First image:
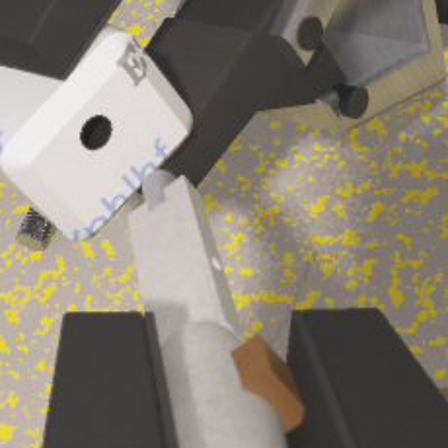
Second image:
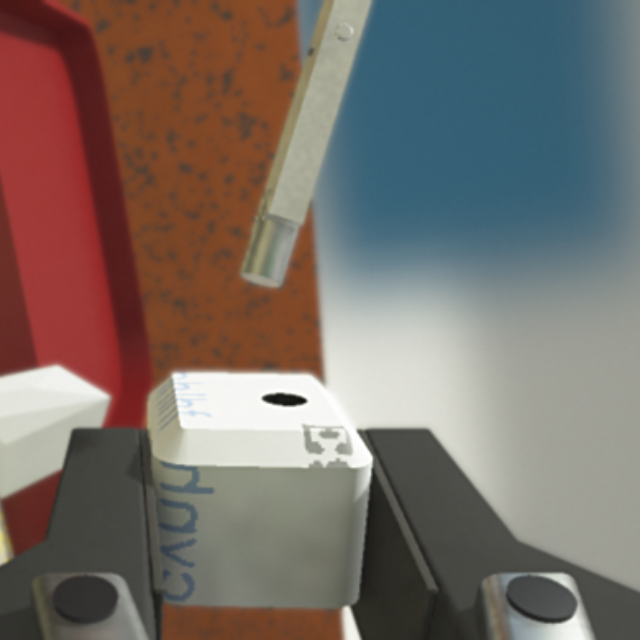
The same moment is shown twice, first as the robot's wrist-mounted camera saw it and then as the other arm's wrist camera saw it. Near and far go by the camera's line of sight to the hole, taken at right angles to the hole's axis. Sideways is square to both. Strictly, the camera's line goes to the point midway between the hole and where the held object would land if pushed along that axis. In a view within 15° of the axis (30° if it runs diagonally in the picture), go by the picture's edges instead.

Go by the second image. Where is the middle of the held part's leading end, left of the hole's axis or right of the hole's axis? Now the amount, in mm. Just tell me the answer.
Left, 2.9 mm
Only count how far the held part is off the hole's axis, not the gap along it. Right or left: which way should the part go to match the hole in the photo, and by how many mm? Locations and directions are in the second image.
Right, 2.9 mm
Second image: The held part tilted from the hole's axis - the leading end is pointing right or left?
Left
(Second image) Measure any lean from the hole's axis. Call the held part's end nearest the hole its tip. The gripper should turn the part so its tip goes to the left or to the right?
So the tip goes to the right.
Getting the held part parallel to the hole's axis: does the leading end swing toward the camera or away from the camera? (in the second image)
Away
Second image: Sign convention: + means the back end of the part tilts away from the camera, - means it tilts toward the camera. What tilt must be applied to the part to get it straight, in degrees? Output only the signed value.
-24
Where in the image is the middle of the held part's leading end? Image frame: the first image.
(159, 185)
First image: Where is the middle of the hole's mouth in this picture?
(96, 132)
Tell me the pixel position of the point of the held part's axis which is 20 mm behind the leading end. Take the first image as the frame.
(180, 272)
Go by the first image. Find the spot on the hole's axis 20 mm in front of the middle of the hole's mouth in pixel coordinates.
(193, 196)
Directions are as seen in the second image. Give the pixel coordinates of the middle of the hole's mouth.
(284, 399)
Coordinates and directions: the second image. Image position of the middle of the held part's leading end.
(260, 280)
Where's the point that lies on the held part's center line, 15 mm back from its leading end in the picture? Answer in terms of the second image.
(307, 128)
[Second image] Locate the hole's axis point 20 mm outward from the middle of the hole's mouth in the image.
(299, 186)
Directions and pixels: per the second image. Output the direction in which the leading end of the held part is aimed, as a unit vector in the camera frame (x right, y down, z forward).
[-0.30, 0.95, -0.06]
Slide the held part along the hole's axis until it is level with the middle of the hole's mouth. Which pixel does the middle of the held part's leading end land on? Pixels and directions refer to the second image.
(253, 397)
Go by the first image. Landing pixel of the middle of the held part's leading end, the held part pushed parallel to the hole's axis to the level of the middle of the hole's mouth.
(107, 150)
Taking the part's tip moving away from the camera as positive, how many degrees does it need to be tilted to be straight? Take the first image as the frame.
-22°
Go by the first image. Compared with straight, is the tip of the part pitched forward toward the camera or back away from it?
The tip is pitched back away from the camera.
